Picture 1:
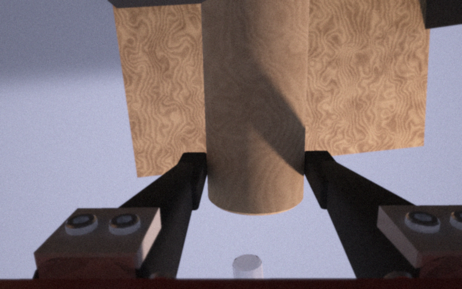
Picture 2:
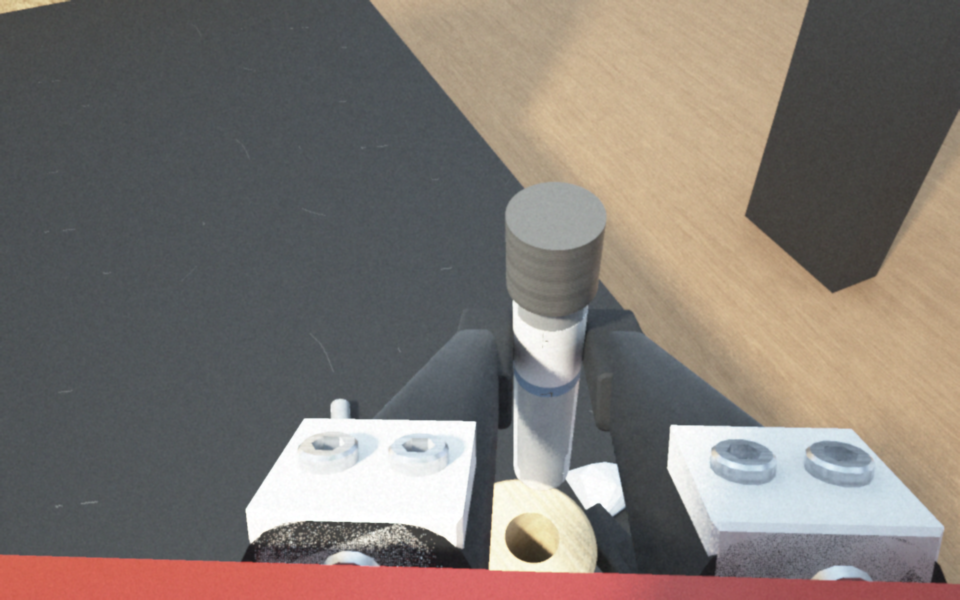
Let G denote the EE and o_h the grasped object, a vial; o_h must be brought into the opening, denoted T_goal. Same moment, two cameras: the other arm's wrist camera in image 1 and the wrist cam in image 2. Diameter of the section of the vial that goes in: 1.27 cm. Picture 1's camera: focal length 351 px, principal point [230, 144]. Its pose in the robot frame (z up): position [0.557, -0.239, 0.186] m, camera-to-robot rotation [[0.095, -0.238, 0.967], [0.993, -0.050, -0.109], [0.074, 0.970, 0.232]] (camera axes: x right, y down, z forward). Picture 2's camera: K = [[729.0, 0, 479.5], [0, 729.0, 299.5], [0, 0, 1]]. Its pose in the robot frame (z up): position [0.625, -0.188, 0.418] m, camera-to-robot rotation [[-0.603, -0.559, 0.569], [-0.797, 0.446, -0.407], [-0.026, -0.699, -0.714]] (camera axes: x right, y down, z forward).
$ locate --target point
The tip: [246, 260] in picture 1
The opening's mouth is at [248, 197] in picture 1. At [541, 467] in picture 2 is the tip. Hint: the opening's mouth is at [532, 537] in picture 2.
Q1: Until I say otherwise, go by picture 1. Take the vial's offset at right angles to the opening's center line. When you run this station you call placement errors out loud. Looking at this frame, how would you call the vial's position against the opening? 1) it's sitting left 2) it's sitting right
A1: 1
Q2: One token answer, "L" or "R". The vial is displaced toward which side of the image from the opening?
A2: L
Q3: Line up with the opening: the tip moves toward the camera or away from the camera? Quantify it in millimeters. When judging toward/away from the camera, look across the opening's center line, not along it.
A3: 1.2 mm toward
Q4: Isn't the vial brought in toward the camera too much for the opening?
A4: No
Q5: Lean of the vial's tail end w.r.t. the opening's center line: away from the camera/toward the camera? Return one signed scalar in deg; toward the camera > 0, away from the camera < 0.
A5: +2
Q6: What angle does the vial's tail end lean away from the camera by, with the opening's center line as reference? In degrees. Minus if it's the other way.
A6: -2
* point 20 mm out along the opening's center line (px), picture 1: [249, 241]
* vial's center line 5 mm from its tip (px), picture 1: [247, 271]
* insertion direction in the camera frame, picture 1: [-0.02, -0.97, -0.23]
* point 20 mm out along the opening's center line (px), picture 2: [537, 495]
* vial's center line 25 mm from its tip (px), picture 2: [544, 408]
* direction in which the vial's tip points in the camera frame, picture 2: [0.04, 0.66, 0.75]
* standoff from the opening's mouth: 29.7 mm
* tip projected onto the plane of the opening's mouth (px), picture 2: [532, 531]
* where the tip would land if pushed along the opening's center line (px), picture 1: [246, 195]
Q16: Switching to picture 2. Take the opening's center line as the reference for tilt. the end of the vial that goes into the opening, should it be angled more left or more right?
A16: left
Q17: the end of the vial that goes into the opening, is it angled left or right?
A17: right
